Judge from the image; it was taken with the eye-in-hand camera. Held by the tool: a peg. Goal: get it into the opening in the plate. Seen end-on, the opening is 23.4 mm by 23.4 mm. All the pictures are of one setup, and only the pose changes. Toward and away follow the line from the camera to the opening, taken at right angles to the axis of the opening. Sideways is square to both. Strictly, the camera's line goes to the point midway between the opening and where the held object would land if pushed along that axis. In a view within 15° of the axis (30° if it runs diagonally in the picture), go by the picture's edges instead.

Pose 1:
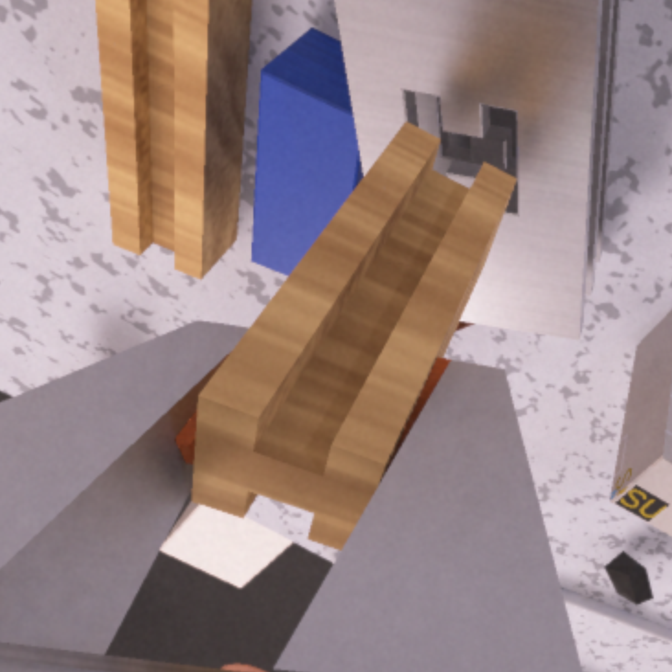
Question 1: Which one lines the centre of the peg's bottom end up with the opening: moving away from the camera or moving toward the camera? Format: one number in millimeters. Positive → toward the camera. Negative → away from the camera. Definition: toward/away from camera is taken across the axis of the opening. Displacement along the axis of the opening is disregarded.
3

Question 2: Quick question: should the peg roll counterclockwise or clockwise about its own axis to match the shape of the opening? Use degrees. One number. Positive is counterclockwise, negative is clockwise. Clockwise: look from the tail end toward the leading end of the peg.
19
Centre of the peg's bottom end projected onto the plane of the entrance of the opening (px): (464, 169)
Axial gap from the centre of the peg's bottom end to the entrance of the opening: 14 mm

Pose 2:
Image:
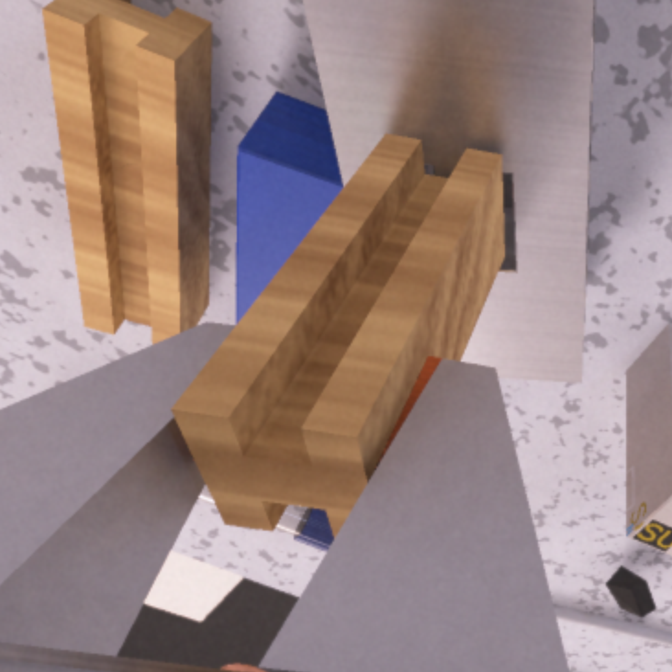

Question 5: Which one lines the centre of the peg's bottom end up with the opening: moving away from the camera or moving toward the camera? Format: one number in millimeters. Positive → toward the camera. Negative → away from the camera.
-5

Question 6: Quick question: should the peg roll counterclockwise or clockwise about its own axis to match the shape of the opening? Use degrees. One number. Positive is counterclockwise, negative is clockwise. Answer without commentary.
1
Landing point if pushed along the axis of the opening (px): (449, 194)
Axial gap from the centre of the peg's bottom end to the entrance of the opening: 2 mm

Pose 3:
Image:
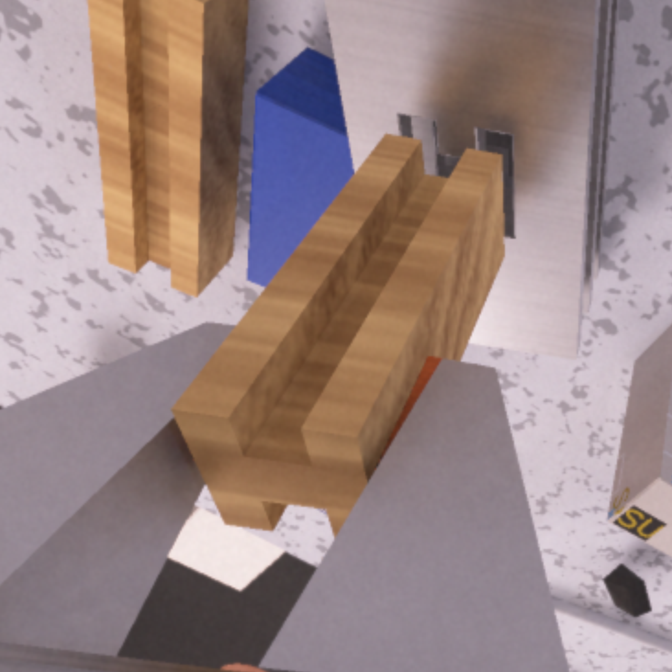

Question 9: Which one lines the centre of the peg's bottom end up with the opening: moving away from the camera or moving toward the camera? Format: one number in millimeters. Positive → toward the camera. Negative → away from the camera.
0

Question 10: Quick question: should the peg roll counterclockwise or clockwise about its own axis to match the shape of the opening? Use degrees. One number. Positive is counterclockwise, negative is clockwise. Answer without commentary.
0
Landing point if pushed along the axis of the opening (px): (459, 179)
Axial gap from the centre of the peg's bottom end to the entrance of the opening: 9 mm

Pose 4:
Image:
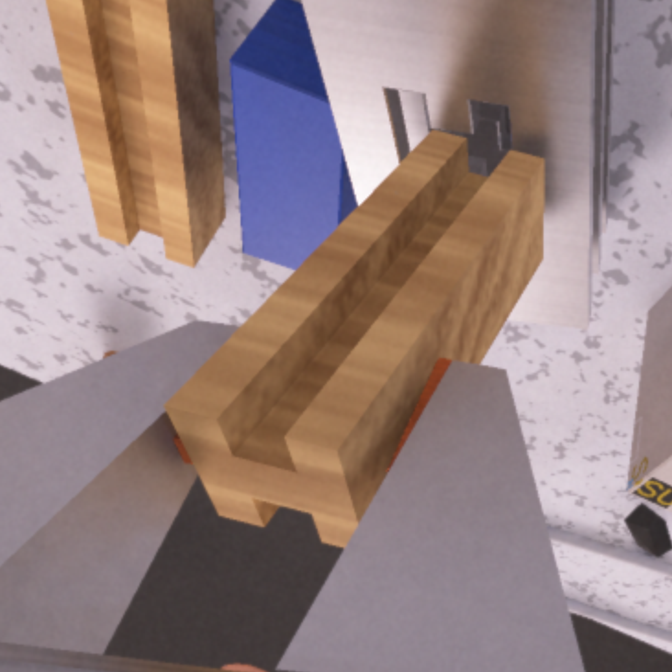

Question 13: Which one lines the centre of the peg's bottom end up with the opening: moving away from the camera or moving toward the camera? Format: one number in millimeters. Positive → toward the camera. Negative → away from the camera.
3

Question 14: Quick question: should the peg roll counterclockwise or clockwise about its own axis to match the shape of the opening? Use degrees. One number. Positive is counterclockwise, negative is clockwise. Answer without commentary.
2
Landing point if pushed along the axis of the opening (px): (494, 187)
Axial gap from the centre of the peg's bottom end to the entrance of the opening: 4 mm

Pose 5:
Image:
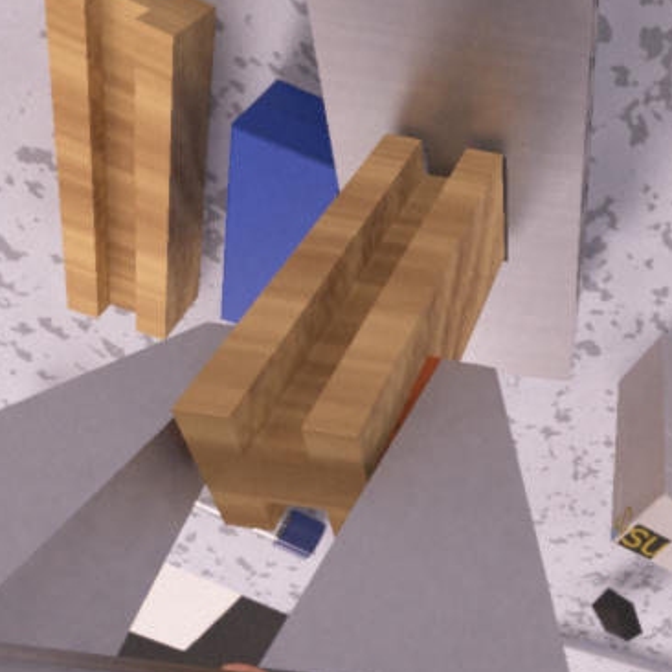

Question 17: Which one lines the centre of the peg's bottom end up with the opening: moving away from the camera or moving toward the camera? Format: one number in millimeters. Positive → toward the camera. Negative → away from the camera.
-2

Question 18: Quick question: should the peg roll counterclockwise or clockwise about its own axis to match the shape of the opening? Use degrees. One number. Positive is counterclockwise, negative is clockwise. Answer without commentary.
0
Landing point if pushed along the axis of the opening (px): (451, 193)
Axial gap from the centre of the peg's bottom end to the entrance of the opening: 3 mm

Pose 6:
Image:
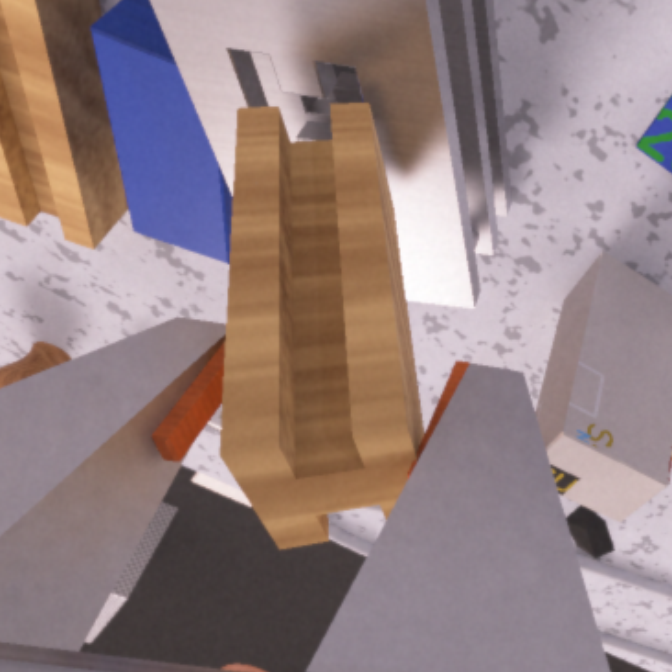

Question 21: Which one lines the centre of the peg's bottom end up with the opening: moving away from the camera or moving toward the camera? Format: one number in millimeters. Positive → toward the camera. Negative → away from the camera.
1

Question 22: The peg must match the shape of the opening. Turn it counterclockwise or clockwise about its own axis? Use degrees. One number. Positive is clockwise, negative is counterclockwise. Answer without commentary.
0
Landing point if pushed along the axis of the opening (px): (334, 141)
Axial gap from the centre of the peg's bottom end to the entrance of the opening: 8 mm

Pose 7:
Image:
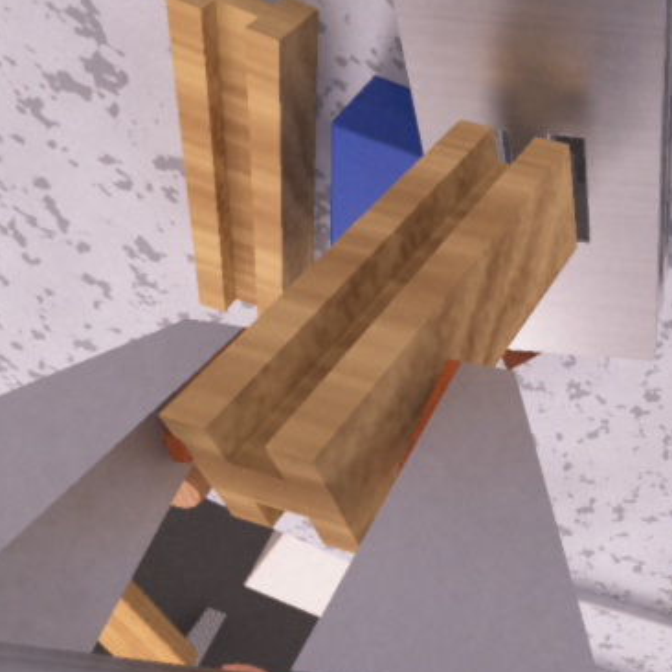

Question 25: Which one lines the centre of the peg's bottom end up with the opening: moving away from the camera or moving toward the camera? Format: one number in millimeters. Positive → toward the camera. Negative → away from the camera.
-4

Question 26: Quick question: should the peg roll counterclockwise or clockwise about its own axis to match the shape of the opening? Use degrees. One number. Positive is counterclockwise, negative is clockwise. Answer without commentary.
1
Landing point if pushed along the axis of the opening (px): (531, 165)
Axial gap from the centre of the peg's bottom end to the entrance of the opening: 10 mm

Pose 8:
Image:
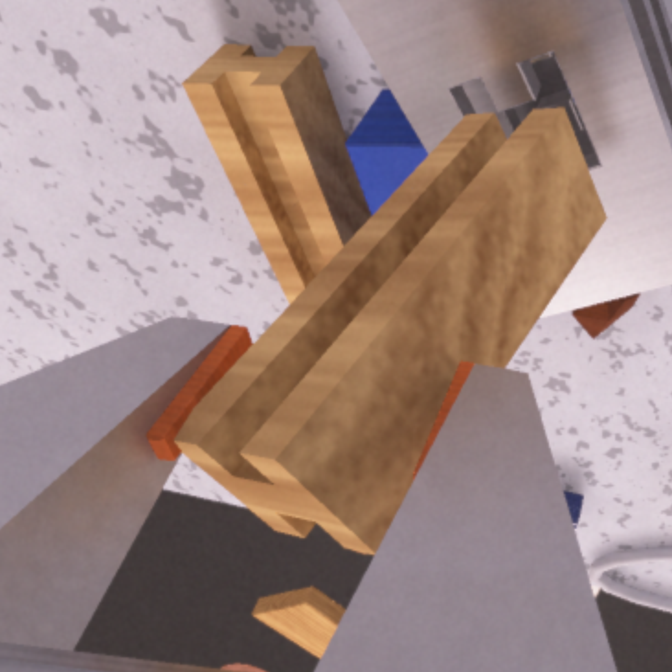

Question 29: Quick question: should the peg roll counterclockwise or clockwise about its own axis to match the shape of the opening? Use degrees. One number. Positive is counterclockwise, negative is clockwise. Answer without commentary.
4
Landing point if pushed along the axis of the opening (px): (548, 137)
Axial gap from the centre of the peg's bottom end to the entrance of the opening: 13 mm
